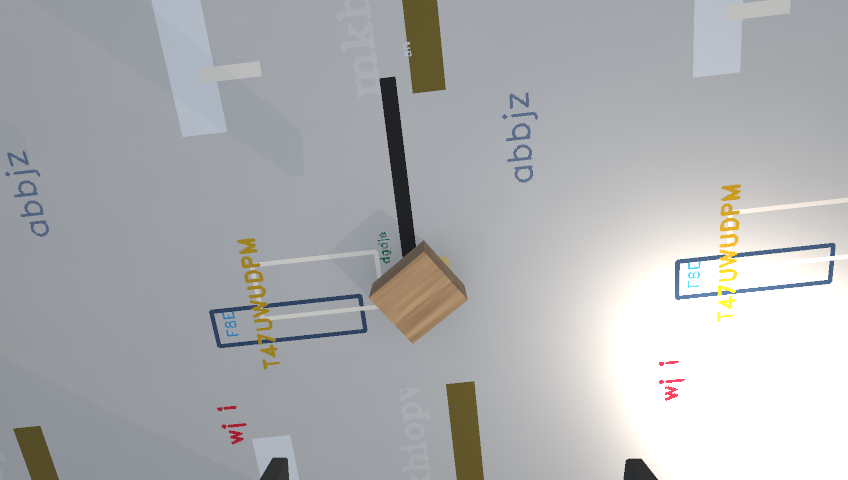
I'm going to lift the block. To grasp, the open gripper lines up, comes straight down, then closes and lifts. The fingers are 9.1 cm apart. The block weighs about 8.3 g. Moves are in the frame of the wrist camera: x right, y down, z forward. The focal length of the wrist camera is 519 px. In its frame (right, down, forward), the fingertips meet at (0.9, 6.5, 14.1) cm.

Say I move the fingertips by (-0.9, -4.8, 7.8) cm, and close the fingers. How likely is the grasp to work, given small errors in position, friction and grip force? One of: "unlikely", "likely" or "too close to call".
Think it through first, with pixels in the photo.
Open fingertips: (316, 280) and (531, 281)
Their height above the table: 0.5 cm
Way in: clear.
The fingers overlap it by 1.2 cm from their tips.
Width at the pads: 3.9 cm
Once gripped, the pads press on it head-on.
Weight: about 8.3 g
Center of mass: (418, 291), 0.3 cm horizontally from the middle of where it's gripped
The pads can hold that.
Answer: likely
